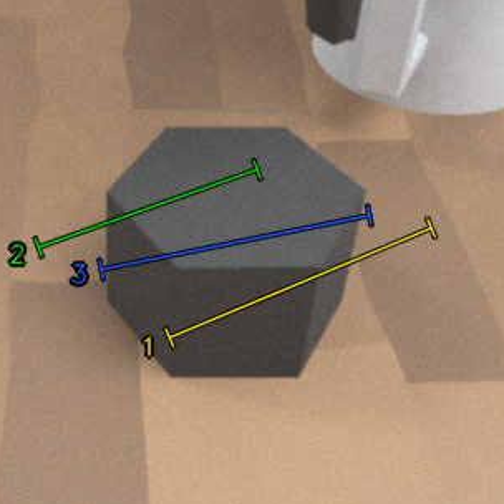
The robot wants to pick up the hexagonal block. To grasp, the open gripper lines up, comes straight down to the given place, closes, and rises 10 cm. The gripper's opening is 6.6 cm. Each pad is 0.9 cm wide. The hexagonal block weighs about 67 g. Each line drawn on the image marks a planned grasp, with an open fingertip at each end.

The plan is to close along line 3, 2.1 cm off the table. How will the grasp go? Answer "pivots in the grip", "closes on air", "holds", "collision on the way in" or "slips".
holds
